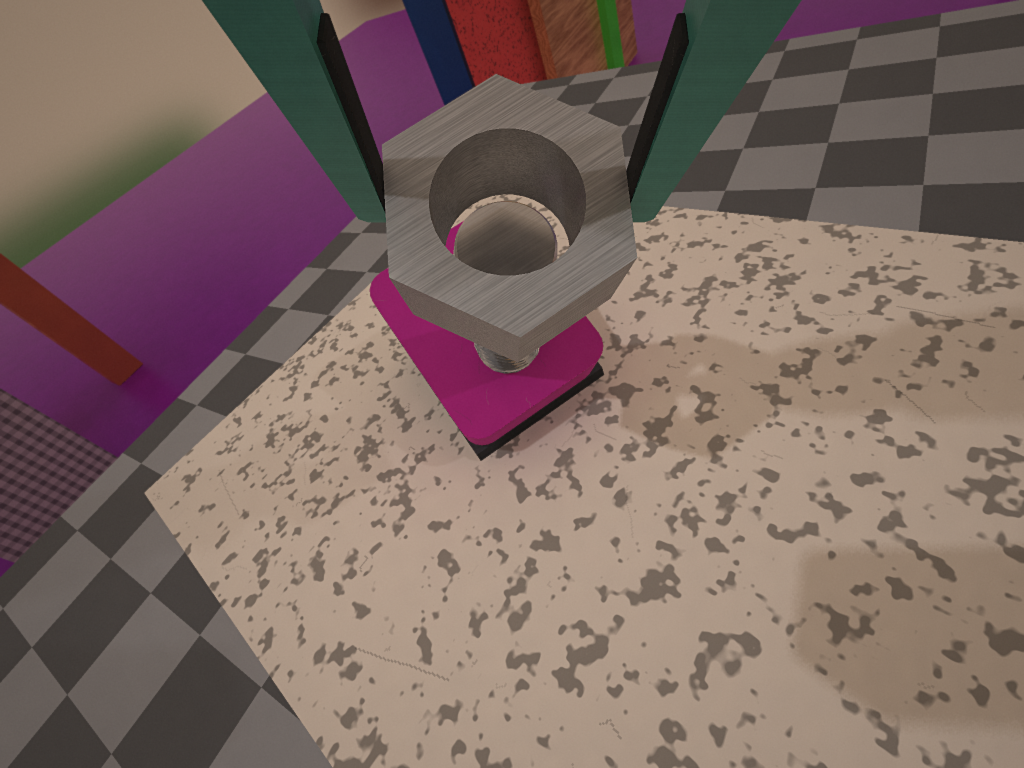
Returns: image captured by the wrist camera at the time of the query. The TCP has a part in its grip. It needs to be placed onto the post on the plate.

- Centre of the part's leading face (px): [507, 252]
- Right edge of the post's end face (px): [555, 245]
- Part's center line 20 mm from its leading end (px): [507, 201]
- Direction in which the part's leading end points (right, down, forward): [-0.01, 0.14, 0.99]
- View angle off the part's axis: 23.1°
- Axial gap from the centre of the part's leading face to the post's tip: 10 mm
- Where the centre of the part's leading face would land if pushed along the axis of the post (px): [507, 275]

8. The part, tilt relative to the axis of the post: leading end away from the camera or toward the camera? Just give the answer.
Away

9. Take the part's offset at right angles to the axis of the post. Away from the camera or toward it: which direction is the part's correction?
Away from the camera.

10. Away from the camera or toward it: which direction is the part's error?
Toward the camera.
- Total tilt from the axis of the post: 4.1°
